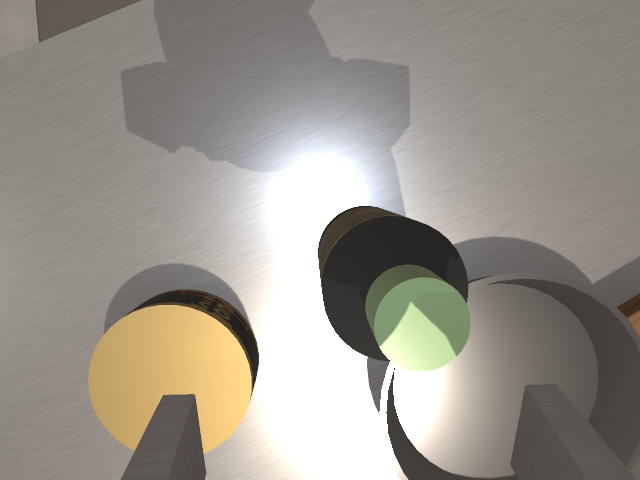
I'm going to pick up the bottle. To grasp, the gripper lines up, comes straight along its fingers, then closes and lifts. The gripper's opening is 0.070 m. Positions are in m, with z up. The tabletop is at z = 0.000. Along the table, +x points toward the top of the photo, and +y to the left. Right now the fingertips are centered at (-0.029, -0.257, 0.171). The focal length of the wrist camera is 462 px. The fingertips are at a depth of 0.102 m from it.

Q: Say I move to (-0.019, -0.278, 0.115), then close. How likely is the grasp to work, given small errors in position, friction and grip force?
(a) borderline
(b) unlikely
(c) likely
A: c
